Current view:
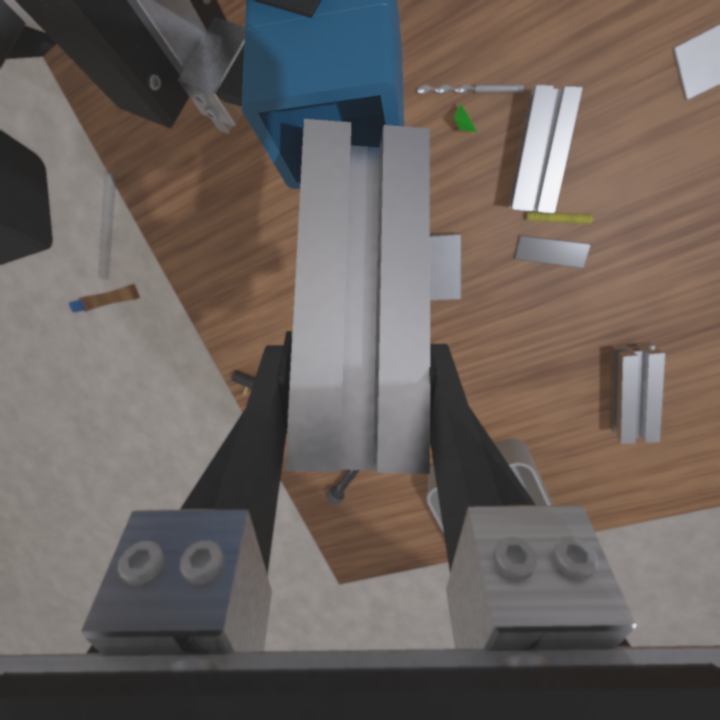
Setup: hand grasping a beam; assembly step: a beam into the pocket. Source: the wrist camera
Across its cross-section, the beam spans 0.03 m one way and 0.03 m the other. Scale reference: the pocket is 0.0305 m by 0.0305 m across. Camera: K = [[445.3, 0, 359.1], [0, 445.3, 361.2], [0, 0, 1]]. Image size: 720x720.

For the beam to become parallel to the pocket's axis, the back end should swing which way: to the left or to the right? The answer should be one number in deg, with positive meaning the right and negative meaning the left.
2

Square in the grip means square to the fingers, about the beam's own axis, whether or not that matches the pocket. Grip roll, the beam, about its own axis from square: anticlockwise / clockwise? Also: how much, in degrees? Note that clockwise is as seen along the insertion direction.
Clockwise, 4°

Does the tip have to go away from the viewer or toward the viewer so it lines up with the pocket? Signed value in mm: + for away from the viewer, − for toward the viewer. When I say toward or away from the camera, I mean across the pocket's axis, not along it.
0.3

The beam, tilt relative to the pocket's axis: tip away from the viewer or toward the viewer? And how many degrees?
0°

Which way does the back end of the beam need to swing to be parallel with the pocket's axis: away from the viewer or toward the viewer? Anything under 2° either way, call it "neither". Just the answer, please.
neither

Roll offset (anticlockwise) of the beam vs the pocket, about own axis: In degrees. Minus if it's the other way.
-15

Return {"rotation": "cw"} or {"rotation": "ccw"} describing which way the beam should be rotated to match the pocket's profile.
{"rotation": "ccw"}

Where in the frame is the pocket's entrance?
(332,144)

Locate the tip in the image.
(362,162)

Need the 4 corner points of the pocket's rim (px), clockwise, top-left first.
(257,112), (380,94), (393,171), (296,182)

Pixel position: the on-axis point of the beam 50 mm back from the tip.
(357,342)

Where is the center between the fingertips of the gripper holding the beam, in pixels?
(356,359)

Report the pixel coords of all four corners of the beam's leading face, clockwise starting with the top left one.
(304,118), (429,128), (406,195), (308,189)

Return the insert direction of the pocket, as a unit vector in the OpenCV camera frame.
[-0.01, -0.98, 0.18]

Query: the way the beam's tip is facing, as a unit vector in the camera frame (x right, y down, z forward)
[0.03, -0.98, 0.17]

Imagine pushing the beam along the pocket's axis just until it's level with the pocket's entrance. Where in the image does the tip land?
(362,144)
